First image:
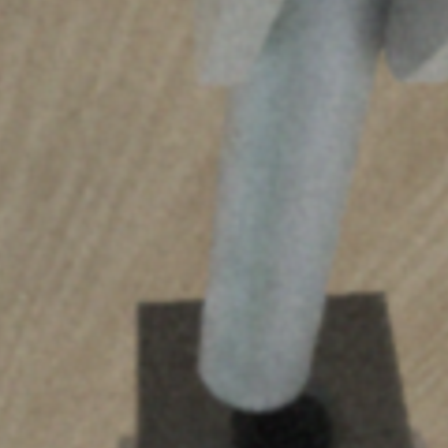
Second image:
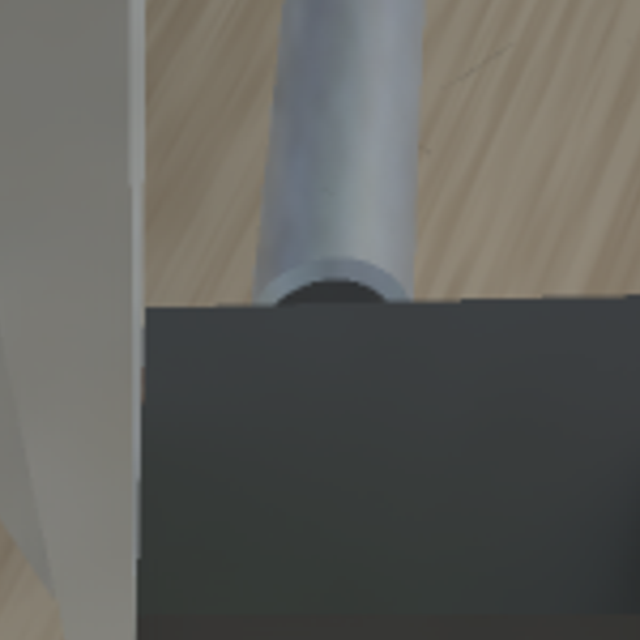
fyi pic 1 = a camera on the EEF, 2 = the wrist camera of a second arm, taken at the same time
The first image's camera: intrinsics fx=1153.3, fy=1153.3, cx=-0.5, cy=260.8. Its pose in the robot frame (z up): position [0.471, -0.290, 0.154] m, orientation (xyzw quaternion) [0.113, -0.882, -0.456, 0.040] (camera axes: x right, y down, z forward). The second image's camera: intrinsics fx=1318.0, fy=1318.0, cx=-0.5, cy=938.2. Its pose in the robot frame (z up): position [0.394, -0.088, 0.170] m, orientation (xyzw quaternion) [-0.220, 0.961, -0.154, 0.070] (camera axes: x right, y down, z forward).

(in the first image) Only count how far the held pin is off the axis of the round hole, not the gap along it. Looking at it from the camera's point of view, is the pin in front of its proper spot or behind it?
behind
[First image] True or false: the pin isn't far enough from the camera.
False
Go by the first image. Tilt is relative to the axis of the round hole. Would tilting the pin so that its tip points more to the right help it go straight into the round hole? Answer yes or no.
yes
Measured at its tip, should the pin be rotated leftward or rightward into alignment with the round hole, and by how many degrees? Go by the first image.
Rightward, 5.0°
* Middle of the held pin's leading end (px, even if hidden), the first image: [252, 369]
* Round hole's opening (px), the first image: [281, 422]
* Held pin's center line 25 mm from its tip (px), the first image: [273, 239]
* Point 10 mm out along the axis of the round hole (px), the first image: [283, 379]
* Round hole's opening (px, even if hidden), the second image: [383, 414]
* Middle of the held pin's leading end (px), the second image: [328, 336]
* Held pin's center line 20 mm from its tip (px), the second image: [340, 176]
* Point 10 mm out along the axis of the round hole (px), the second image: [376, 324]
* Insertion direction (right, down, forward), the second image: [-0.06, 0.91, -0.41]
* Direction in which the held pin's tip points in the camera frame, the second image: [-0.15, 0.91, -0.39]
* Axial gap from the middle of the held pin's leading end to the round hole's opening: 10 mm
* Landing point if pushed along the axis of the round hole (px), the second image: [333, 428]
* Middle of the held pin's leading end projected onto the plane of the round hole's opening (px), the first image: [251, 414]
